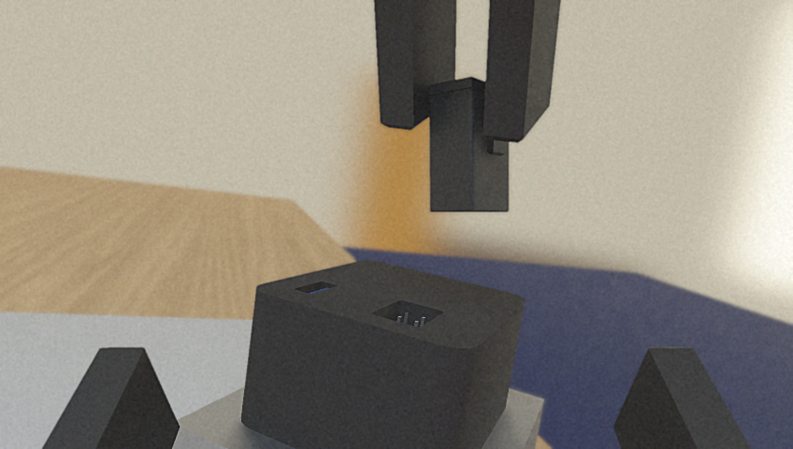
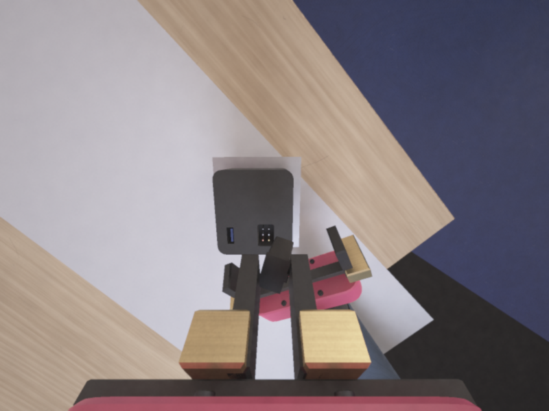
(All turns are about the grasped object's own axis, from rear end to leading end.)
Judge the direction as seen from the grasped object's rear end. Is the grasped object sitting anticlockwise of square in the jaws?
no

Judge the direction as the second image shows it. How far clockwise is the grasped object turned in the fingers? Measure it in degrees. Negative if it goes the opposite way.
16

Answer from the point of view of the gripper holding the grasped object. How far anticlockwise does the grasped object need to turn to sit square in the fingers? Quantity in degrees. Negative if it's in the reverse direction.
16
